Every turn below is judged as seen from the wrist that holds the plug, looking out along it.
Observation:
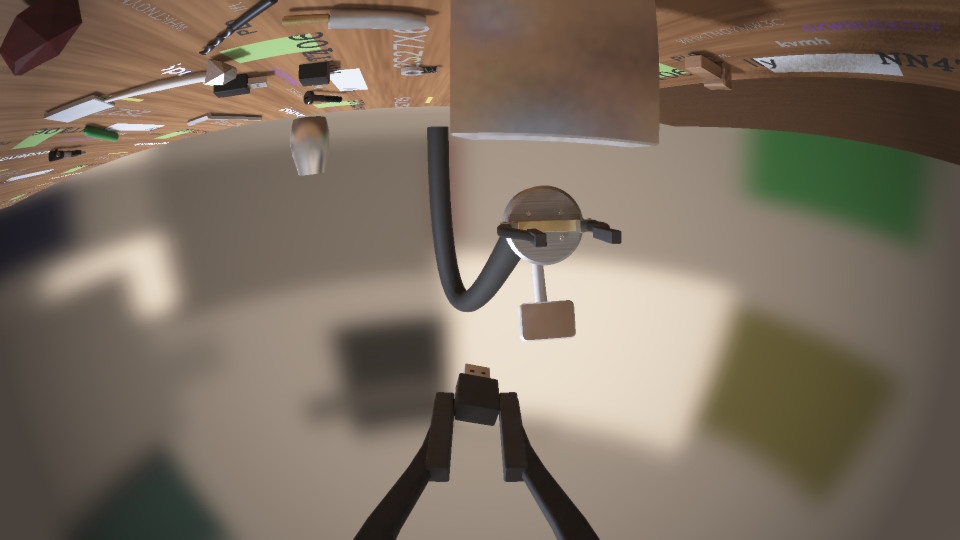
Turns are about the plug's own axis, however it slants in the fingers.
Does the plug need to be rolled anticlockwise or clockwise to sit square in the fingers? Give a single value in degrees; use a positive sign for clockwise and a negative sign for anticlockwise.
-13
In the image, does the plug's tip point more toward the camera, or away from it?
away
